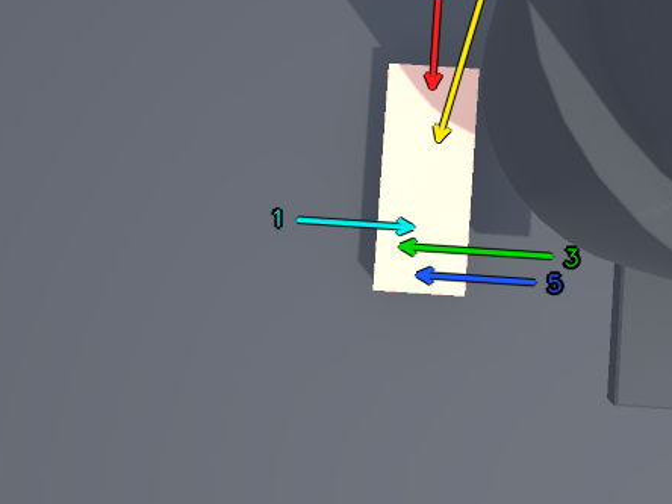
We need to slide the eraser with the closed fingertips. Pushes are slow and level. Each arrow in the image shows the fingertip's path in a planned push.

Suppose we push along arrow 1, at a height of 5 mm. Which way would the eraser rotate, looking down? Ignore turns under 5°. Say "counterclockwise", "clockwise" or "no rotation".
counterclockwise

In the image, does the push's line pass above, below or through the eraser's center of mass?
Below it

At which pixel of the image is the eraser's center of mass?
(426, 179)

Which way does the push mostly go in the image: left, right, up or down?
right

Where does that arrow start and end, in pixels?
From (298, 219) to (411, 227)
